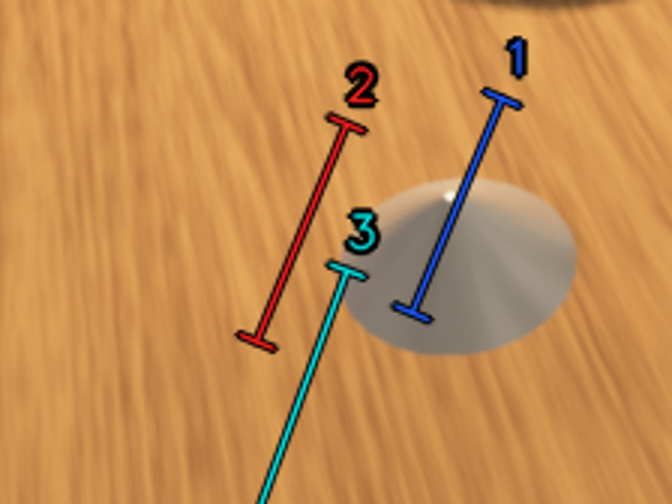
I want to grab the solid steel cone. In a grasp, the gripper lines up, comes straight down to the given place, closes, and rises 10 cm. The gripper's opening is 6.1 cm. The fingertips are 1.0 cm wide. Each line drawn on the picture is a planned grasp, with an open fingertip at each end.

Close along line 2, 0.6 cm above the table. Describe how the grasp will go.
The fingers miss it, and close on air.
